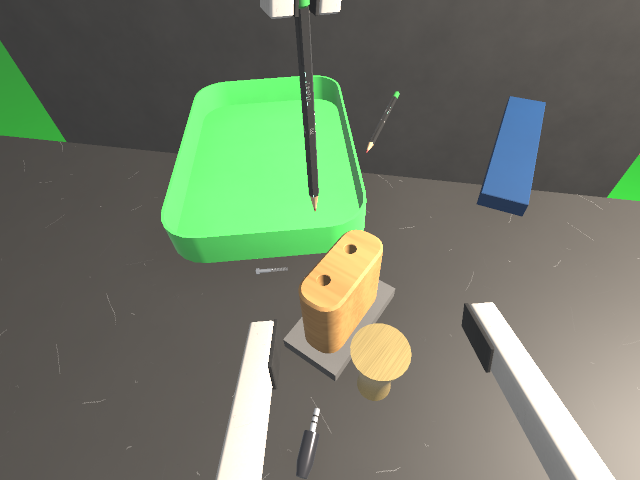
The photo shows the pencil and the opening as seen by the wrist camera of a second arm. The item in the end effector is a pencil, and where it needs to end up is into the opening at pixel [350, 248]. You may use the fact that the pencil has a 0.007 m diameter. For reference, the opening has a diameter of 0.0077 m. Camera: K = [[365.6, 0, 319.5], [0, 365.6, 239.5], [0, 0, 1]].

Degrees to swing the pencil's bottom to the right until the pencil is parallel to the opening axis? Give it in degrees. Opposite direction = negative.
0
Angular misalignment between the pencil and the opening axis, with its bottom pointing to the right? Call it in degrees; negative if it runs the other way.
0
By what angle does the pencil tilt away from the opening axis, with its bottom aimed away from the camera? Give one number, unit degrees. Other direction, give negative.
0
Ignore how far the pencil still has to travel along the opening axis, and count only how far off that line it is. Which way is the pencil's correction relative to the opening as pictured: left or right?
Right
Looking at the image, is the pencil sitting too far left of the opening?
Yes
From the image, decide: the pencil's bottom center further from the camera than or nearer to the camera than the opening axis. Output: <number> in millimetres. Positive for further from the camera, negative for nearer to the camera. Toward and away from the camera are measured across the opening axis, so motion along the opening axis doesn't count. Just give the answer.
31.4
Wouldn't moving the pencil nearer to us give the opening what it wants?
Yes
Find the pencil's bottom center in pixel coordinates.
(315, 211)
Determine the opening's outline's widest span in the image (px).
12 px
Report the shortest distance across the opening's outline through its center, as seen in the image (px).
10 px
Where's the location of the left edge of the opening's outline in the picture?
(343, 248)
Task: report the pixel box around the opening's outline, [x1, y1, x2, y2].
[343, 243, 356, 253]
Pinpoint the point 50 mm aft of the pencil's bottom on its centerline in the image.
(310, 149)
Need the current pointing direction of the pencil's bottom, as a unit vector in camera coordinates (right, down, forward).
[0.04, 0.65, 0.76]
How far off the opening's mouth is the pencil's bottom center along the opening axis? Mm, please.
1.5 mm
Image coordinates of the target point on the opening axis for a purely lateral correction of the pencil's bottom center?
(350, 247)
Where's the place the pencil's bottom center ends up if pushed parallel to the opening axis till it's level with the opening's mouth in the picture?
(315, 213)
